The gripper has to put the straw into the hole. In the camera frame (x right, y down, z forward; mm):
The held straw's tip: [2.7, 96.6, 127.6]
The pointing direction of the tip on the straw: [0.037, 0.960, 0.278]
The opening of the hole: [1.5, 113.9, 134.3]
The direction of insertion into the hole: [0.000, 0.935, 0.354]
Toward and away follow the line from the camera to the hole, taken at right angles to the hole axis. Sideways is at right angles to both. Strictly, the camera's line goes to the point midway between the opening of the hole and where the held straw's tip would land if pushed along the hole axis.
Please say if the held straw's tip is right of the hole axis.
Yes

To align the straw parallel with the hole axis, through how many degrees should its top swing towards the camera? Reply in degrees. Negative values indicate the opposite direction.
4.6

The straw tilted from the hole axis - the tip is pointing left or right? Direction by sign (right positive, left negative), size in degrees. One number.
2.2
